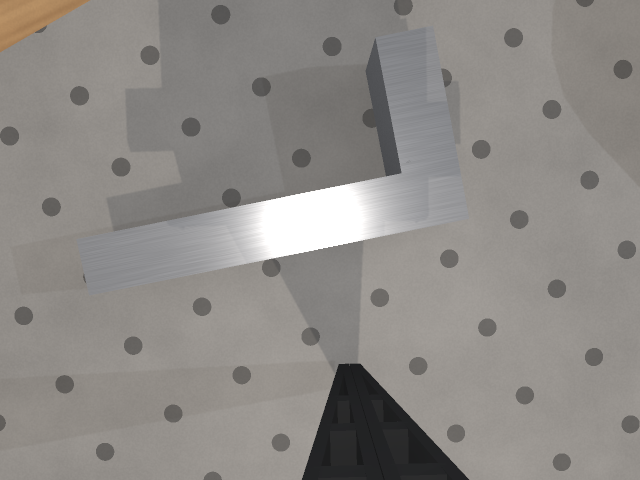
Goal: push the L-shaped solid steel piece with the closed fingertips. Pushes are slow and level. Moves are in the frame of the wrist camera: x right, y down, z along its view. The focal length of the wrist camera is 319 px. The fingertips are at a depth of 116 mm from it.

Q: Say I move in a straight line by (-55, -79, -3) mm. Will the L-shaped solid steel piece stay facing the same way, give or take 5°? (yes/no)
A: no

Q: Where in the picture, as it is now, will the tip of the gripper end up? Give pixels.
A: (196, 158)

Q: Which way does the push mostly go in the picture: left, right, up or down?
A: up

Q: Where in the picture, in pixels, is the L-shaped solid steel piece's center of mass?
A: (310, 199)
